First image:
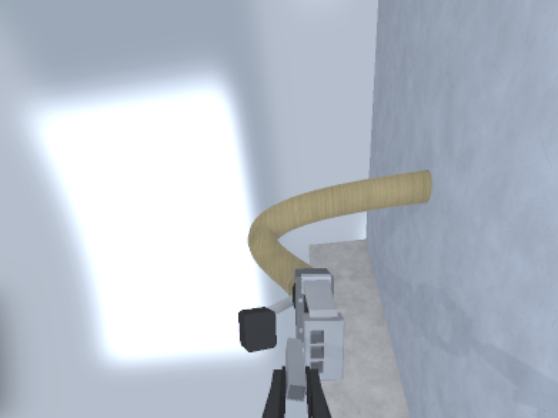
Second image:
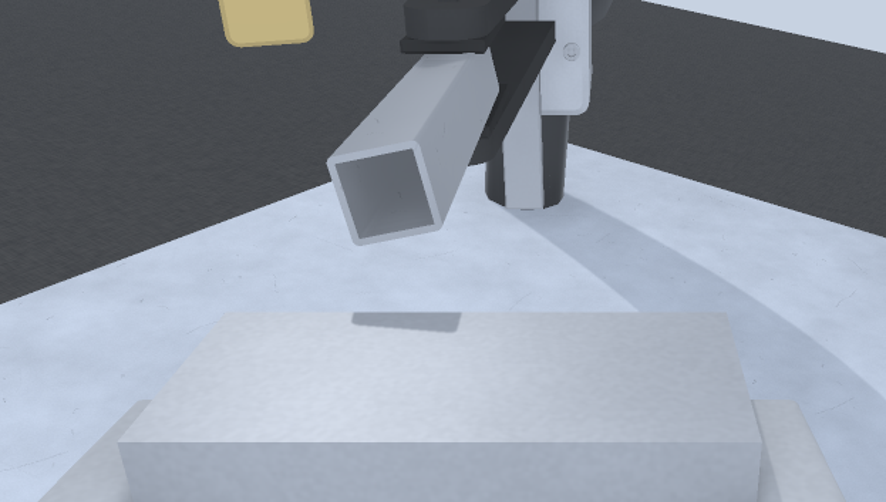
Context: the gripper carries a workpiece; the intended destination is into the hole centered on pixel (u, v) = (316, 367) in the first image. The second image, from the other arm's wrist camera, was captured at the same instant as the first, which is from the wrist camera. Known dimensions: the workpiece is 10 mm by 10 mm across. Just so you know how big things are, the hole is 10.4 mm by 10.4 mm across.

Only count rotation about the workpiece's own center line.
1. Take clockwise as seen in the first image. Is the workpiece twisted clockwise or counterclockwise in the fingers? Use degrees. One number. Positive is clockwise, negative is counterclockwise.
11
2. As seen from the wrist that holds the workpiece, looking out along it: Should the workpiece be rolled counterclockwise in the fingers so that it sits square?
yes
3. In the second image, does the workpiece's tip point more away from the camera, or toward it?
toward
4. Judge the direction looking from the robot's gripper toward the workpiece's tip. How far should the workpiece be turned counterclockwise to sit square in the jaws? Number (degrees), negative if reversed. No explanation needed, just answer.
11
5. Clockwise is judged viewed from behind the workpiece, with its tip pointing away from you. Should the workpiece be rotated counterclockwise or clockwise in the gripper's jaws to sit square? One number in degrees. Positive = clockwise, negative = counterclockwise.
-11
